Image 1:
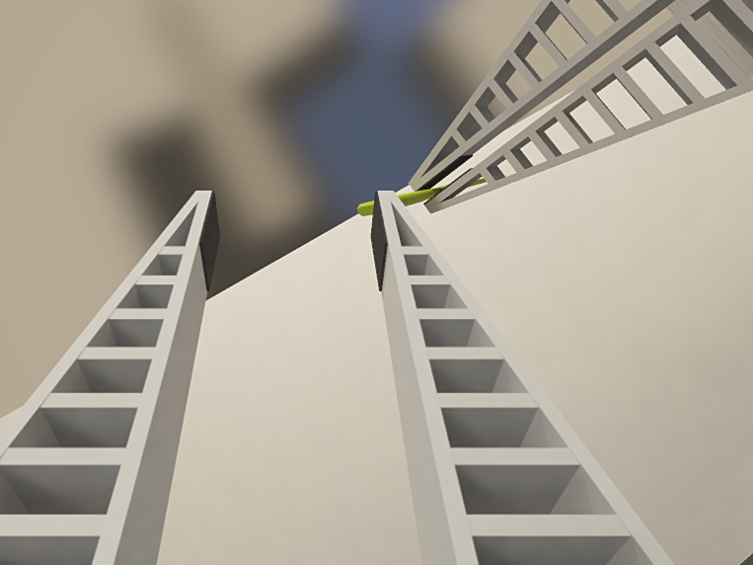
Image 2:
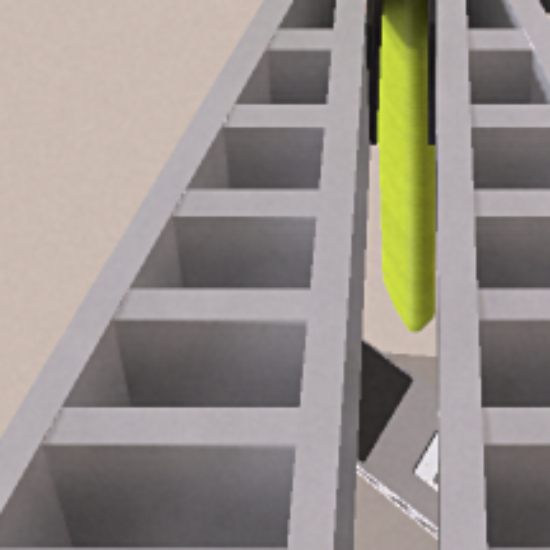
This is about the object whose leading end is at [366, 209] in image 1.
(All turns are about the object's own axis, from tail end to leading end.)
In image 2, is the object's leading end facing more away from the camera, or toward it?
Away

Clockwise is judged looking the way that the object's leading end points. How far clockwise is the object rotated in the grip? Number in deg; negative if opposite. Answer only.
-27

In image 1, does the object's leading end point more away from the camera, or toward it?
Toward
